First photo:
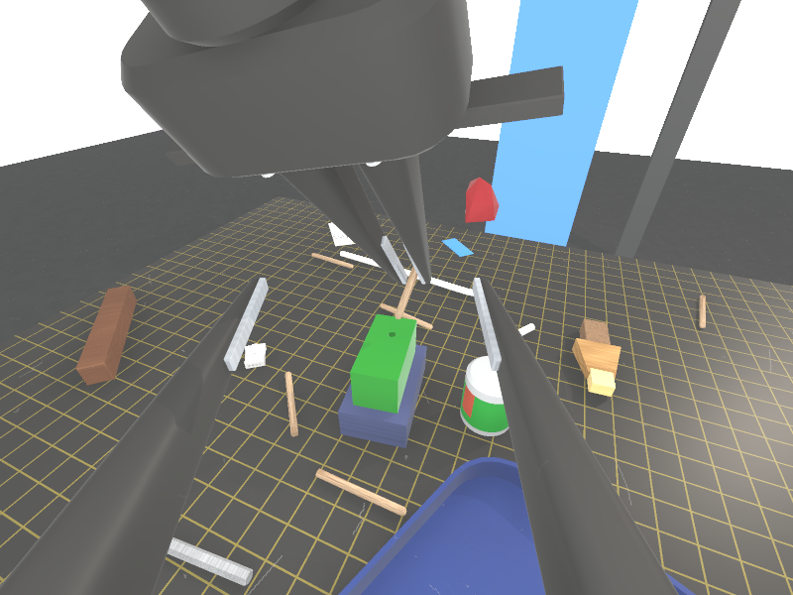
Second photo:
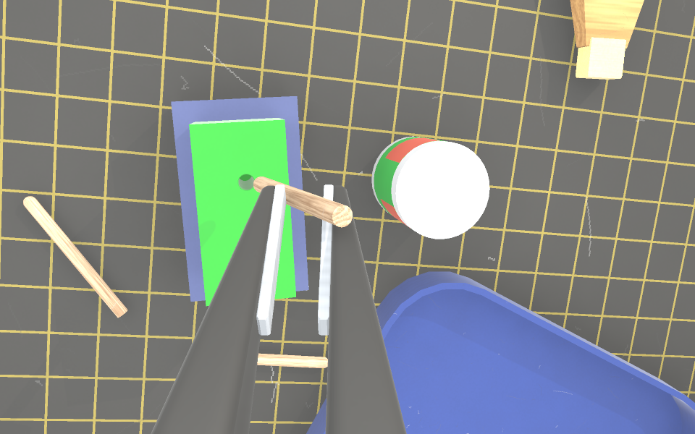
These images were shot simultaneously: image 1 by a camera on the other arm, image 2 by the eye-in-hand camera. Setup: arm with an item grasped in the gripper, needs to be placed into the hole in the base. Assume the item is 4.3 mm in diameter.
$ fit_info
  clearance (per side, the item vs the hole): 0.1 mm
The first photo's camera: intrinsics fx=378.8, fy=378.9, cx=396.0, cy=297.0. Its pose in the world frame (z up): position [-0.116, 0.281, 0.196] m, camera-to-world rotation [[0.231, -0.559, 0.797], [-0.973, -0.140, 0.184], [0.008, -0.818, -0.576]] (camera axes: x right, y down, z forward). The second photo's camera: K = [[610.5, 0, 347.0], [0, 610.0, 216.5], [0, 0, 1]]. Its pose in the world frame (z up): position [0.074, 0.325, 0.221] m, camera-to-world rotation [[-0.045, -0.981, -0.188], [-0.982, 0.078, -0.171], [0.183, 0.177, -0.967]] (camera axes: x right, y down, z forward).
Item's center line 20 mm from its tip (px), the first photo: (407, 292)
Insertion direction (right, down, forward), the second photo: [-0.18, -0.18, 0.97]
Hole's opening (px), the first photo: (391, 334)
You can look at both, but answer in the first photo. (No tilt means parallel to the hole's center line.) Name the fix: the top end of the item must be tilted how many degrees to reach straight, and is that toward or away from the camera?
5 degrees away from the camera
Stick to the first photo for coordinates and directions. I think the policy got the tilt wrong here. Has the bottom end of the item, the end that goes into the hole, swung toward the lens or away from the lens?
away
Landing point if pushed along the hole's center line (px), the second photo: (257, 178)
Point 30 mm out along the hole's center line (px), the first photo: (392, 293)
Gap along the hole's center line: 12.1 mm
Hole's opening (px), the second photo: (246, 182)
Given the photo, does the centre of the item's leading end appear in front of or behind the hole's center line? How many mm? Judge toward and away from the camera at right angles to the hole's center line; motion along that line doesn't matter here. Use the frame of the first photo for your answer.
Behind, 0.2 mm
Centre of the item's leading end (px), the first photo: (397, 318)
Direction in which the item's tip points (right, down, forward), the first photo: [-0.26, 0.74, 0.62]
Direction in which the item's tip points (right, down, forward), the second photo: [-0.44, -0.17, 0.88]
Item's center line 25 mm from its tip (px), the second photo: (293, 196)
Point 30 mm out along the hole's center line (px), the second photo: (249, 197)
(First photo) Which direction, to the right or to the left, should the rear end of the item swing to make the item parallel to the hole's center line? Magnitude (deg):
Left, 15°
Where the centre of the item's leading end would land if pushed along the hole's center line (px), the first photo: (397, 334)
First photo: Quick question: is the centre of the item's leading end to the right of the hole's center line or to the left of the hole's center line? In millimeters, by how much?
Right, 3.2 mm
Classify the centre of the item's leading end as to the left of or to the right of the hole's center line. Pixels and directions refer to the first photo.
Right
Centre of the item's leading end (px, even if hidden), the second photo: (259, 183)
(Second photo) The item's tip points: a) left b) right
a
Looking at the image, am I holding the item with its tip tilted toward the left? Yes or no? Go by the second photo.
Yes
